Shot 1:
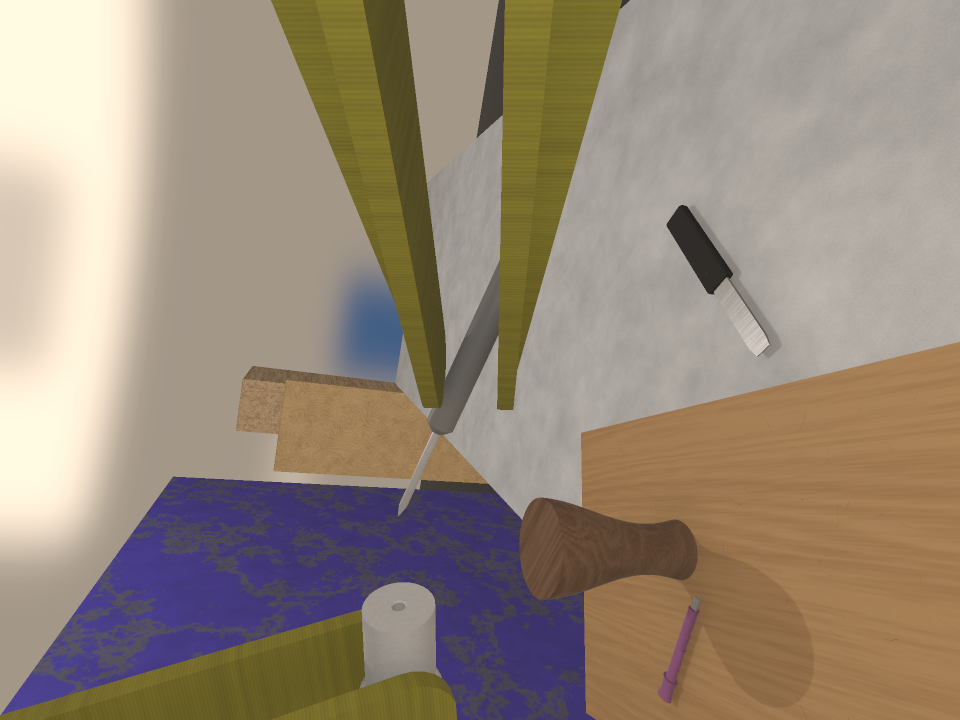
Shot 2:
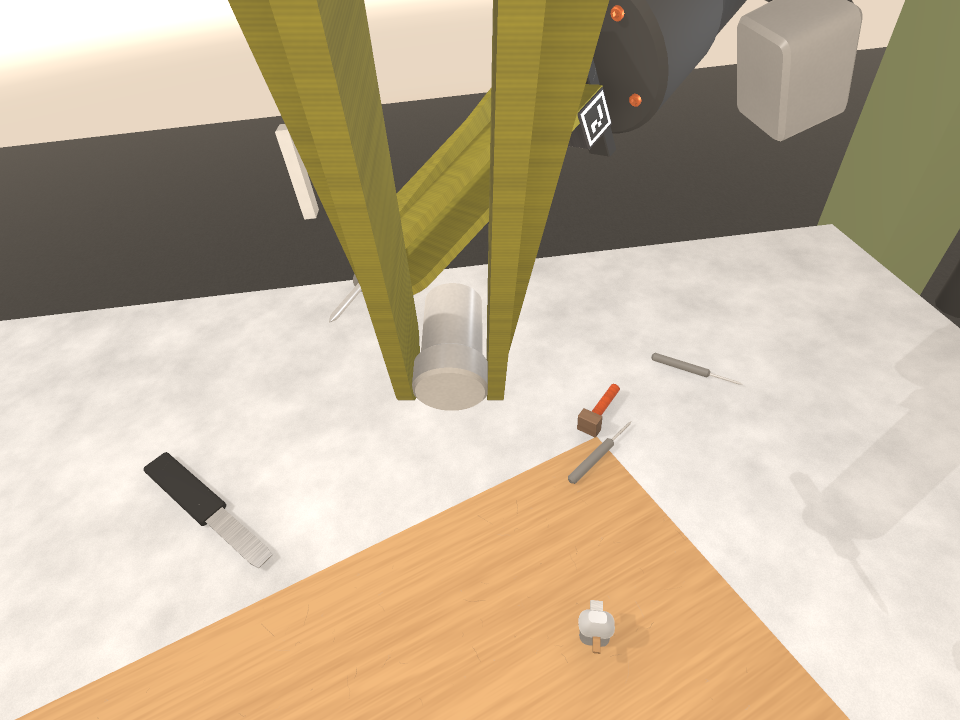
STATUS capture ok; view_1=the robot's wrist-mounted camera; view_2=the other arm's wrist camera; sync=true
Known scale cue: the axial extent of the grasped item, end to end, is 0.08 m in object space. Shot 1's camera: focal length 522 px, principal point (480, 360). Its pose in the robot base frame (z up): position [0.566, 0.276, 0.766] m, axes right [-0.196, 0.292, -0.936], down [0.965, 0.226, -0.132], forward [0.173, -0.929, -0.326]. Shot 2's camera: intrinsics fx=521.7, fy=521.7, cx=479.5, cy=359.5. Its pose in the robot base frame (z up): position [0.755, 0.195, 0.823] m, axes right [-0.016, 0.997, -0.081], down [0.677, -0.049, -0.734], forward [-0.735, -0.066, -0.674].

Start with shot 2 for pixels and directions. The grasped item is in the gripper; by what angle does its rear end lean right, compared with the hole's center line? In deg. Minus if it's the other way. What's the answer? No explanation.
13

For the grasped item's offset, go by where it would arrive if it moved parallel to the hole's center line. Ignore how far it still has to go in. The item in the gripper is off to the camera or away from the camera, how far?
Away from the camera, 16.0 mm.

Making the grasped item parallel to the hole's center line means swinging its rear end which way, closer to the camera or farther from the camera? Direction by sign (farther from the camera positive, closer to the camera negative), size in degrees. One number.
-20

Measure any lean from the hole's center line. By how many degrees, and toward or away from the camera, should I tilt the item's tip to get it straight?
20 degrees, away from the camera.

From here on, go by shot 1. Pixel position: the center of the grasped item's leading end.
(398, 515)

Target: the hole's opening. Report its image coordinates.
(398, 605)

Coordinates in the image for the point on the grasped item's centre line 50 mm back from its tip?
(471, 358)

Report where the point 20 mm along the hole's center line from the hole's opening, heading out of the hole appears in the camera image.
(396, 521)

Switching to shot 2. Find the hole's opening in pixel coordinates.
(453, 303)

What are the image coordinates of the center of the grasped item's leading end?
(329, 322)

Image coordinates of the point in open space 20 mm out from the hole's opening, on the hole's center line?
(455, 253)

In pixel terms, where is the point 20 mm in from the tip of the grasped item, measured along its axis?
(353, 293)

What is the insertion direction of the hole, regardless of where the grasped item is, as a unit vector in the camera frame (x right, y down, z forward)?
[0.00, 0.81, -0.59]

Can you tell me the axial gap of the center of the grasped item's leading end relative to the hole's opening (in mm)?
0.2 mm

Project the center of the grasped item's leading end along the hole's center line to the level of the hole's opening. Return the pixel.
(329, 322)

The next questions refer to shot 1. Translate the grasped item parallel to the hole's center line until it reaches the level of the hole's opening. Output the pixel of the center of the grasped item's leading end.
(398, 516)
